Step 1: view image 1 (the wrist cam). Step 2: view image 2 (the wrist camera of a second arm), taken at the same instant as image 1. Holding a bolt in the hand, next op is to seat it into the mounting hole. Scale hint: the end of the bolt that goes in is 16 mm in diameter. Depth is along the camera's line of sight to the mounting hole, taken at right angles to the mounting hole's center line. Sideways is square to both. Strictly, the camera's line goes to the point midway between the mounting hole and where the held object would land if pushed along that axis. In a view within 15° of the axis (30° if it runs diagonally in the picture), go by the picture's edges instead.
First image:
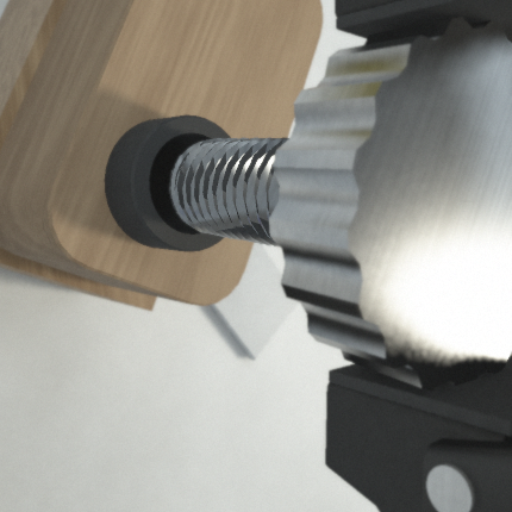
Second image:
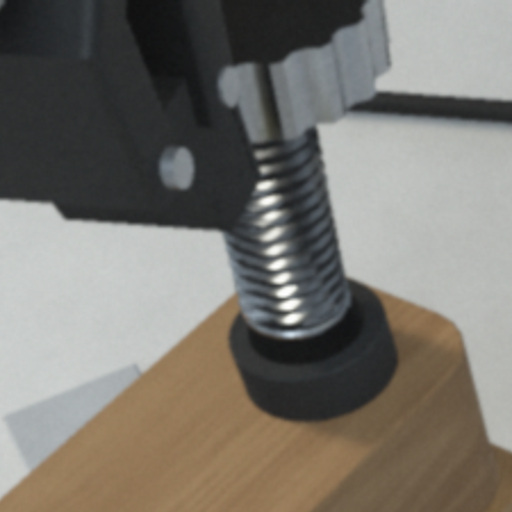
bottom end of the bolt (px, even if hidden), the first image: [210, 186]
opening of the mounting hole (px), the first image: [194, 183]
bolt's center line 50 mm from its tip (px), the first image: [457, 206]
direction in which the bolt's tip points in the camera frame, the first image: [-0.66, -0.08, 0.74]
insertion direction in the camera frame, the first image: [-0.72, -0.03, 0.69]
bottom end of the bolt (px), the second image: [296, 306]
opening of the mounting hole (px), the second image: [306, 324]
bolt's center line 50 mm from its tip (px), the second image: [229, 6]
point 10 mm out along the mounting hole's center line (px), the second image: [289, 274]
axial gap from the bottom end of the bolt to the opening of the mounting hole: 3.3 mm
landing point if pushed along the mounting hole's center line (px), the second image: [302, 322]
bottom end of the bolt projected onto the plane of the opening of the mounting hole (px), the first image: [198, 186]

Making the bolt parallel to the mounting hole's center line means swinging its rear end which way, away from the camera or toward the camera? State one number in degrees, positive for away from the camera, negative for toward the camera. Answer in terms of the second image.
0

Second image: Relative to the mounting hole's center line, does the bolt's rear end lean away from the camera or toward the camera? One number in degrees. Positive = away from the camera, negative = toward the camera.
0

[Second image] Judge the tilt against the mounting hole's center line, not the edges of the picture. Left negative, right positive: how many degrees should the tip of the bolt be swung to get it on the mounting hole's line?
5°

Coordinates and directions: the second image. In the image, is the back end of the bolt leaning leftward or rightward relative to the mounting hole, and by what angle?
Rightward, 5°

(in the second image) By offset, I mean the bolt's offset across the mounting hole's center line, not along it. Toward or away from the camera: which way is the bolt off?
Away from the camera

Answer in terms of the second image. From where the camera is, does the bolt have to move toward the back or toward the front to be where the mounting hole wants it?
front

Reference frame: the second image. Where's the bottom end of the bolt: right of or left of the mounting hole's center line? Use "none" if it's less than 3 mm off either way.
none
